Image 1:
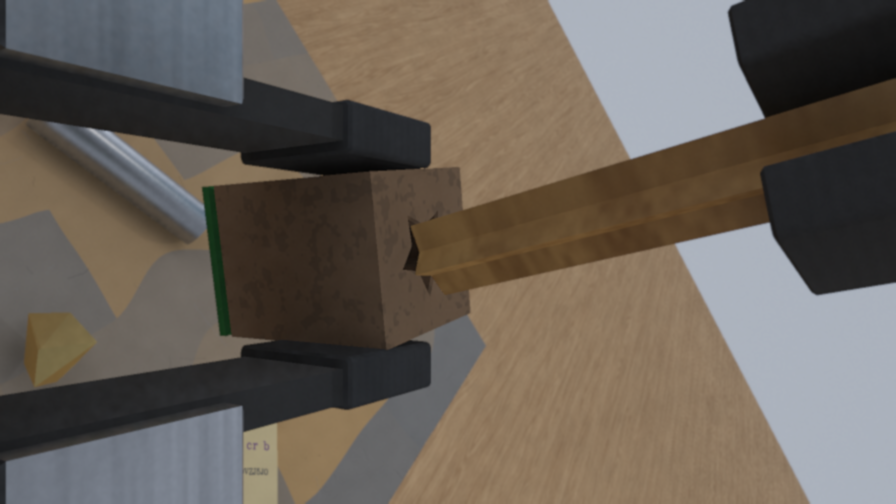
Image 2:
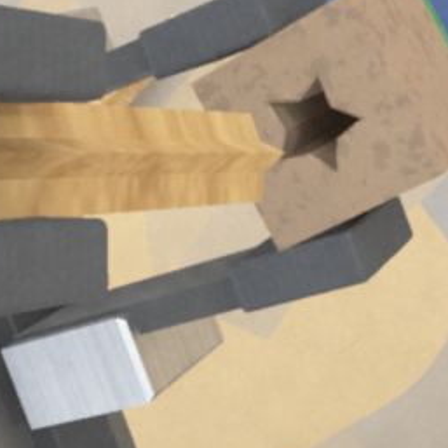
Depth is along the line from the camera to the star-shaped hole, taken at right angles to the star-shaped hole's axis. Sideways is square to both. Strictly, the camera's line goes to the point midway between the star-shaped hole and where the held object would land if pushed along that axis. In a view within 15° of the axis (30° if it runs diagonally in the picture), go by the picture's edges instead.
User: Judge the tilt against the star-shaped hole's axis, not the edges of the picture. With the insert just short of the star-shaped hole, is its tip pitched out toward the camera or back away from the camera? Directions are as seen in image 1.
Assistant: Back away from the camera

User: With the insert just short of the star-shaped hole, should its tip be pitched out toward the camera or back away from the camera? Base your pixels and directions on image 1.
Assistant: Out toward the camera

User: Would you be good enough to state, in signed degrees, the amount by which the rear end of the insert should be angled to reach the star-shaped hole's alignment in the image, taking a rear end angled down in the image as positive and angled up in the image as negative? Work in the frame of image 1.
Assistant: +12°

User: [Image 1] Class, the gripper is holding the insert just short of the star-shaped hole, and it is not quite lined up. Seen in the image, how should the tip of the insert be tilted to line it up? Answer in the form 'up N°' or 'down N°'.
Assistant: up 12°

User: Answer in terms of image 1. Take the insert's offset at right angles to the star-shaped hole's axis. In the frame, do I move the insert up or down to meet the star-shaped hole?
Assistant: up

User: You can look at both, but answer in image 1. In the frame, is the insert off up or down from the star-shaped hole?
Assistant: down

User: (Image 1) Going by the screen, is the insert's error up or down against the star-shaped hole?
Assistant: The error is down on the screen.

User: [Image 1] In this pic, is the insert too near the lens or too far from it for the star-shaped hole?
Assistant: Too near

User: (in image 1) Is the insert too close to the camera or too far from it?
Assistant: Too close

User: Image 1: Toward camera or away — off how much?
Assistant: 9.0 mm toward the camera.
